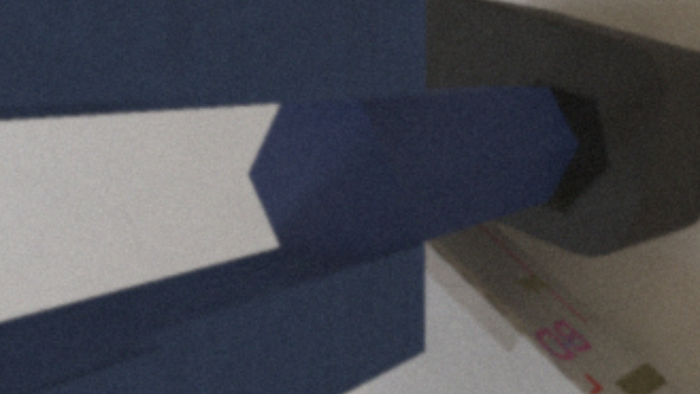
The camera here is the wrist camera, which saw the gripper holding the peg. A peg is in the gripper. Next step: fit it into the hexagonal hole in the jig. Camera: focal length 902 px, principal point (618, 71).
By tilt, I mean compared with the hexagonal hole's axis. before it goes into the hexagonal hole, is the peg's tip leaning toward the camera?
no
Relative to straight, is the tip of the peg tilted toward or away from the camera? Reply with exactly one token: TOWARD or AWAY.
AWAY
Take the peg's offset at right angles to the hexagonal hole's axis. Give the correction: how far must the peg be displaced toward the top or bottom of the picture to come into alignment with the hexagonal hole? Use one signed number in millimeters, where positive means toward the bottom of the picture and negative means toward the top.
+1 mm
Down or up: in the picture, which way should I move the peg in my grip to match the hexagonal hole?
down
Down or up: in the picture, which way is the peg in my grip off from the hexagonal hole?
up
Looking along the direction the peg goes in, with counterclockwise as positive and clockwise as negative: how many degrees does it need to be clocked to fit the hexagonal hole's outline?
-15°
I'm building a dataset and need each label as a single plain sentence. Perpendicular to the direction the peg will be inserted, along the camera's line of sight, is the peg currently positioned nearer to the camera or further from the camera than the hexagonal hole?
It is positioned further from the camera.
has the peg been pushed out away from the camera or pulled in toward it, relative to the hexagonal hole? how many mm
pushed out away from the camera, 1 mm
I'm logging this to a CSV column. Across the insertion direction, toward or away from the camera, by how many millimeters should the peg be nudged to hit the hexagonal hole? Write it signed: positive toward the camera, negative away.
1
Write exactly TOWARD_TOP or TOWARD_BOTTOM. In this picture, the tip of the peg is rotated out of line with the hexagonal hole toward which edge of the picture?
TOWARD_TOP
